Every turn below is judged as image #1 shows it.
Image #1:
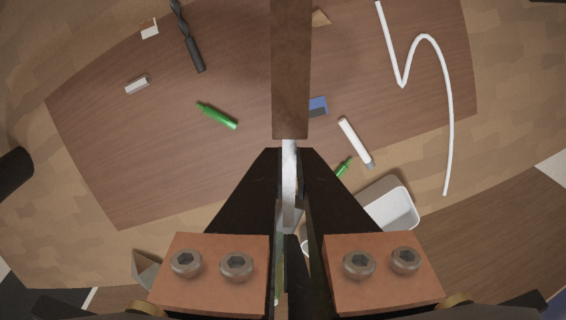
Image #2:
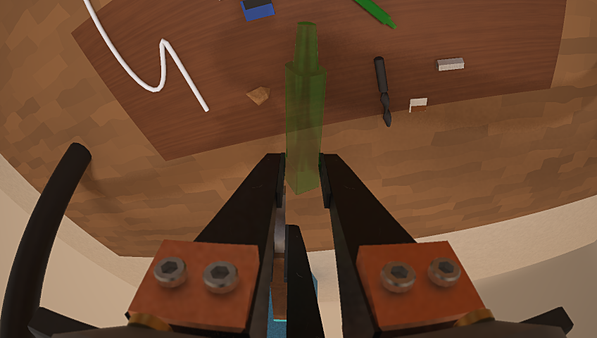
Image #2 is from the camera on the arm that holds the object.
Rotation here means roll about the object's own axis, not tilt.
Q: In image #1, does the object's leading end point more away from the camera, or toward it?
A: Toward
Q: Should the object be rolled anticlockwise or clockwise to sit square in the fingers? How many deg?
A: Anticlockwise, 28 degrees
